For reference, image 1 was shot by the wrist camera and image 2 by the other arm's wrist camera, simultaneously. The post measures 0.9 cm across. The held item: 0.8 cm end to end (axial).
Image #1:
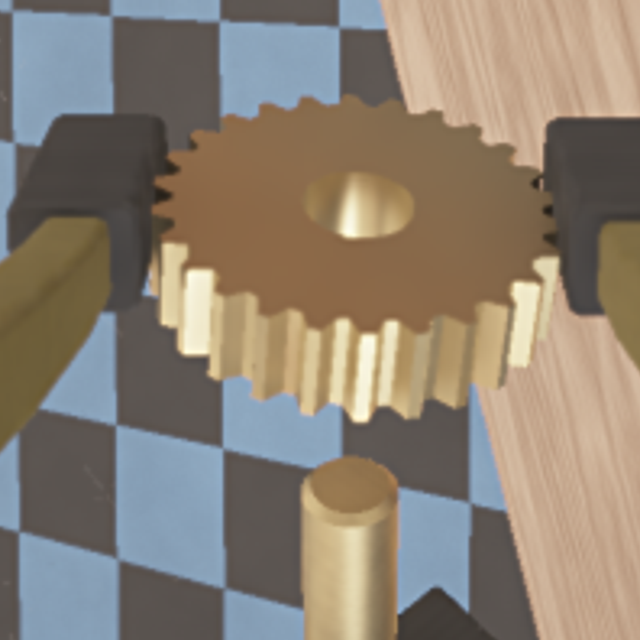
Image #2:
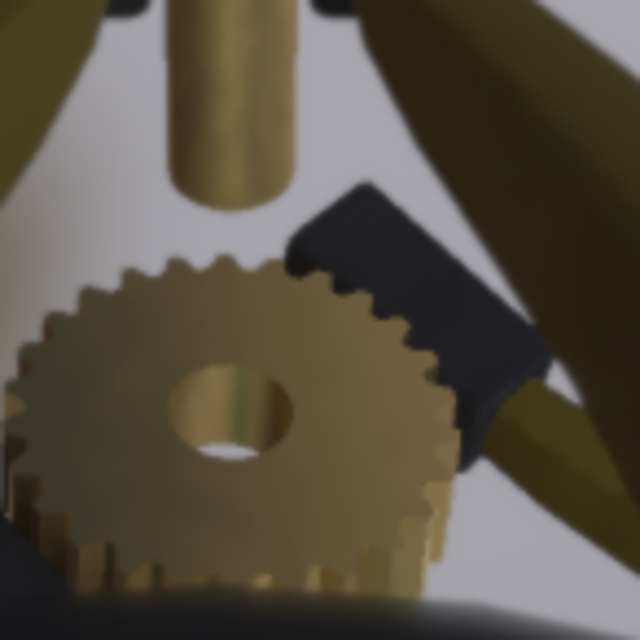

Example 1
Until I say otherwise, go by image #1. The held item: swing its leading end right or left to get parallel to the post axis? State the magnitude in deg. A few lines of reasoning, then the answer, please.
Leading end at (351, 282)
10 mm back along its center line: (360, 185)
If it were straight, that would be at (351, 185)
The difference has a component of 8.8 px right
At about 12.02 px/mm, that's 8.8 / 12.02 = 0.7 mm
Its back end leans asin(0.7 / 10) = 4° that way, so its leading end points left
So: 4° right

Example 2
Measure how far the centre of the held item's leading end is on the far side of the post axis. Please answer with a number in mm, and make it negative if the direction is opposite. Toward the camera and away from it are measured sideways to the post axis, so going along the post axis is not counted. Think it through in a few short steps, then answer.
Image #1: leading end at (351, 282), post at (350, 484)
Image #2: leading end at (230, 410), post at (231, 175)
Let g be the gap along the axis, d the offset away from image #1's camera, and s the offset to the right in image #1
s ≈ 0.1 mm
In image #1 it looks 16.7 mm out along the axis: 0.72 g + 0.69 d = 16.7
In image #2 it looks 17.1 mm out along the axis: 0.74 g - 0.47 d + 0.48 s = 17.1
Solving: g = 23.1 mm, d = 0.1 mm
So: 0.1
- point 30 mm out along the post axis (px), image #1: (350, 215)
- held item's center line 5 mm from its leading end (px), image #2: (227, 459)
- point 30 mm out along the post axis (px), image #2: (231, 475)
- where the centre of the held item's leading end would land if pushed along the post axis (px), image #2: (230, 176)
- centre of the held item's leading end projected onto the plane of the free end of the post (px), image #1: (351, 484)
